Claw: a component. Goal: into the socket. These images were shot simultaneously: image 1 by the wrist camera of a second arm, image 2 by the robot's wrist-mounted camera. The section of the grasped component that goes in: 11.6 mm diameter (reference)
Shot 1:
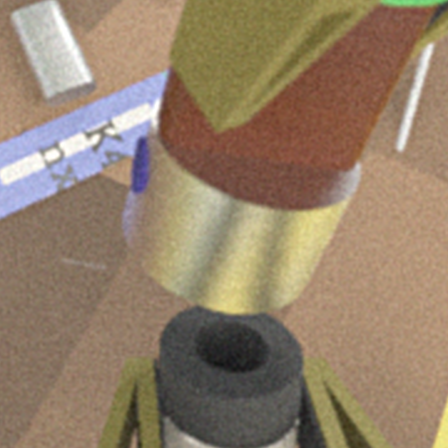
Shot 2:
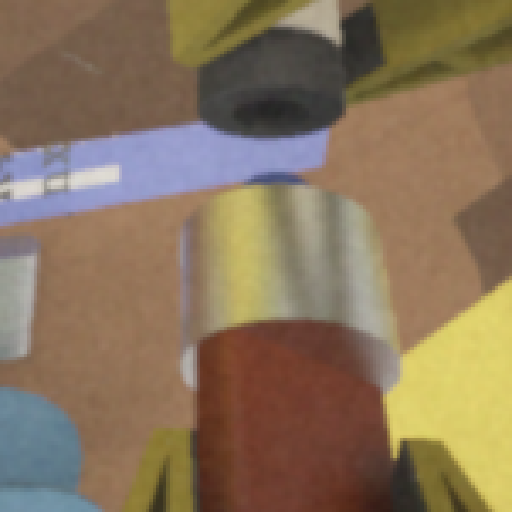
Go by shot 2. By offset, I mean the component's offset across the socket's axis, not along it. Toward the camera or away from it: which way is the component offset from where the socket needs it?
Away

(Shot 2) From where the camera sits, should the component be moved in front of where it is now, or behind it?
in front

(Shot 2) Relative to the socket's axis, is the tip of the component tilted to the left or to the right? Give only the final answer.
Left

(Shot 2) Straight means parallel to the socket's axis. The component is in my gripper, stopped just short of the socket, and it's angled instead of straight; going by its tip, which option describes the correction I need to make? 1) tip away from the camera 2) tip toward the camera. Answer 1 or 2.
2

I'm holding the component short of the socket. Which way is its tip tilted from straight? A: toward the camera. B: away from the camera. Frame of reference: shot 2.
B

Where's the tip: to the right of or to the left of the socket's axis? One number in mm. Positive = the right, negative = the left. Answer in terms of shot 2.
0.0
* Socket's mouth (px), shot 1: (230, 345)
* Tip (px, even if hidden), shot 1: (202, 273)
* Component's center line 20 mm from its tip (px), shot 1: (238, 182)
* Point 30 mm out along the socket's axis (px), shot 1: (241, 177)
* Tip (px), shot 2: (274, 193)
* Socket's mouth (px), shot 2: (271, 114)
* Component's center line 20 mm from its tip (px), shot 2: (285, 313)
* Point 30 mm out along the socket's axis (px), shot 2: (280, 316)
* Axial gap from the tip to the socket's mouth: 10.5 mm
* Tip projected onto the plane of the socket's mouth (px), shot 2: (271, 128)
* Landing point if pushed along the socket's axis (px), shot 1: (199, 327)

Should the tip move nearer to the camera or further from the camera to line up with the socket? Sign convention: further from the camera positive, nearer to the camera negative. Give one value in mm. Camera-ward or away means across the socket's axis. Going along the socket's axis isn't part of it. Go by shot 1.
-3.5

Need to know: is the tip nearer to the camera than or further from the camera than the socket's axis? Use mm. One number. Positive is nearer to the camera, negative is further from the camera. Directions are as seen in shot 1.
-3.5
